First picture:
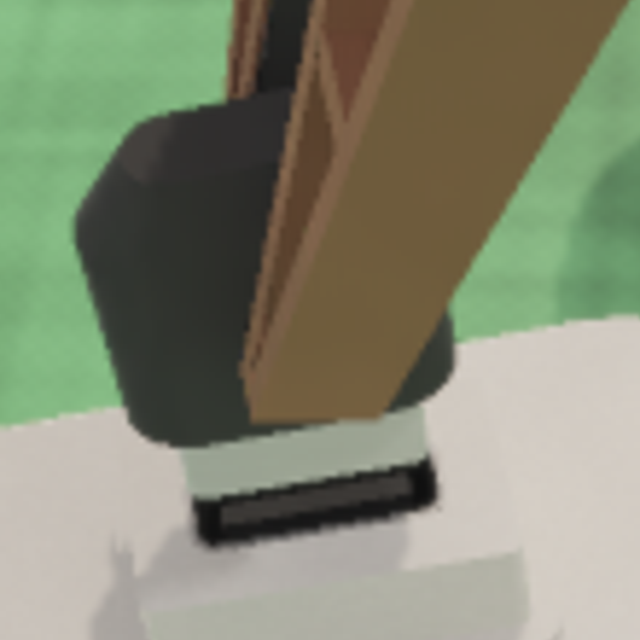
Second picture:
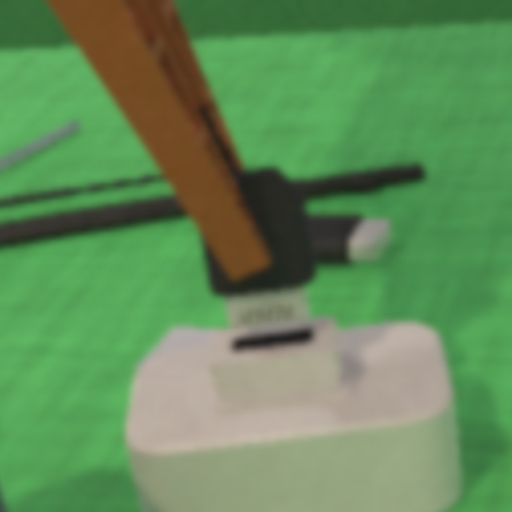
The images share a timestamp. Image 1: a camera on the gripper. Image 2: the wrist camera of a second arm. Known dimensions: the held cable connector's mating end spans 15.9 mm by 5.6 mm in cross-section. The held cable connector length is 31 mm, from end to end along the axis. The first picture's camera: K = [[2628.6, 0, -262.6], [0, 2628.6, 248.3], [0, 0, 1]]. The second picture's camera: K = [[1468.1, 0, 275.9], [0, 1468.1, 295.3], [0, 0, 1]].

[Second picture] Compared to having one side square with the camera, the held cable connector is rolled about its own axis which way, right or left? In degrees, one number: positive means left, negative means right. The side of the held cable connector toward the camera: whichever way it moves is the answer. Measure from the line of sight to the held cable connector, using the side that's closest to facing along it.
+4
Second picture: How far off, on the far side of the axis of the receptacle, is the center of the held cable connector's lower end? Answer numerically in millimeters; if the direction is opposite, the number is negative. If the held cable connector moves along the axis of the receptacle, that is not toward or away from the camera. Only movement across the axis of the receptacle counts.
0.0
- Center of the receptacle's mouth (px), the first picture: [313, 492]
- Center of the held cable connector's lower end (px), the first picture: [304, 449]
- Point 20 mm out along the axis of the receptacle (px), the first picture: [270, 306]
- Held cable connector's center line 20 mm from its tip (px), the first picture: [260, 255]
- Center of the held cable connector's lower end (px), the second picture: [268, 318]
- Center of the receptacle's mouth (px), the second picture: [272, 340]
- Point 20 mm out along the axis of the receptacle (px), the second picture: [258, 250]
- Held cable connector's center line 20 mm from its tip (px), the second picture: [254, 227]
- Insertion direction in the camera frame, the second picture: [0.14, 0.89, 0.44]
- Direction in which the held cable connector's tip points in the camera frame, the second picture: [0.14, 0.89, 0.44]
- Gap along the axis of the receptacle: 4.9 mm
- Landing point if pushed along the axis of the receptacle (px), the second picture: [272, 340]
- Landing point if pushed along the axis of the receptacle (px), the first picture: [314, 492]
